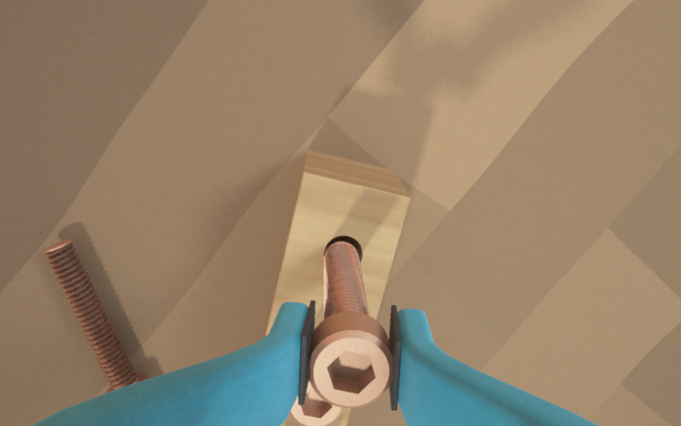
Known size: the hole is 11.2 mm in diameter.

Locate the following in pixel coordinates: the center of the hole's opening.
[343, 254]
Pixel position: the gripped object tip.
[341, 257]
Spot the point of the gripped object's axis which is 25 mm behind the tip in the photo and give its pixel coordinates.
[344, 289]
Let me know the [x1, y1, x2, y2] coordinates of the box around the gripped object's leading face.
[324, 241, 358, 273]
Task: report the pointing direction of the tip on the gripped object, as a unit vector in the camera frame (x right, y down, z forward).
[-0.05, -0.26, 0.96]
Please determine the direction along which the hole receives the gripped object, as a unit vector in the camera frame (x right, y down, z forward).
[-0.06, -0.26, 0.96]
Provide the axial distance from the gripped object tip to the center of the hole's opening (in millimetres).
3.1 mm
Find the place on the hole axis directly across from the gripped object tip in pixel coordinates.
[343, 257]
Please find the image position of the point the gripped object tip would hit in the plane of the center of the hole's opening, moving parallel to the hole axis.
[341, 254]
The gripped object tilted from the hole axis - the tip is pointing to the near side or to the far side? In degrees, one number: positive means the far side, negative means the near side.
0
